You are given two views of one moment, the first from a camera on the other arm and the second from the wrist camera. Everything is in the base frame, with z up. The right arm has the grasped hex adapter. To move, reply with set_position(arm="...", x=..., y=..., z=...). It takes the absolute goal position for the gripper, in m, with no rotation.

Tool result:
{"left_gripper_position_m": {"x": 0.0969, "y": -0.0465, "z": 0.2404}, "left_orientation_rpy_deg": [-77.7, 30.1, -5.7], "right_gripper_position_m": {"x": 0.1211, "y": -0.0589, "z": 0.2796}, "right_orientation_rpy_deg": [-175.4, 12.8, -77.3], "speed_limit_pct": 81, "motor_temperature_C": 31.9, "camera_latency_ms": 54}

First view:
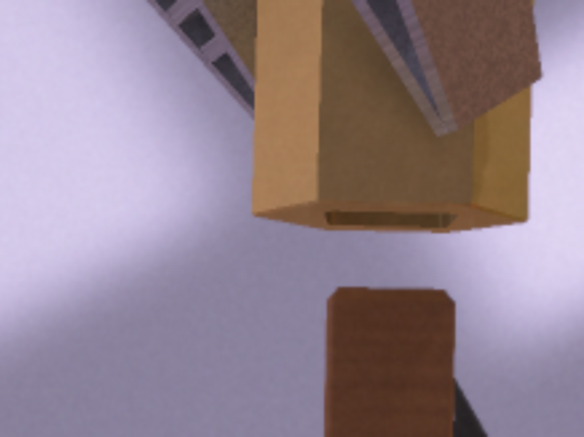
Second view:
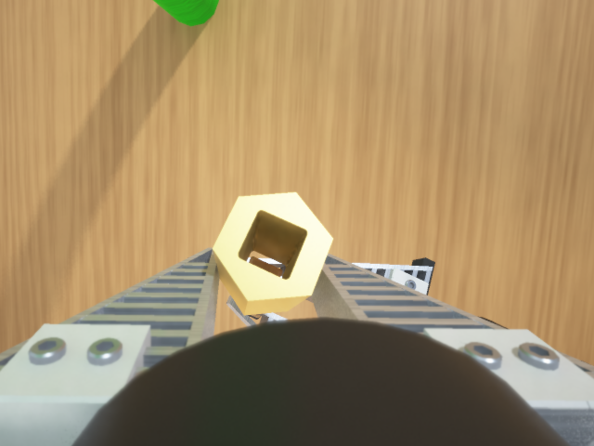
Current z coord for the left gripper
0.2404 m
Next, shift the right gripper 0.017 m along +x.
set_position(arm="right", x=0.1381, y=-0.0589, z=0.2796)
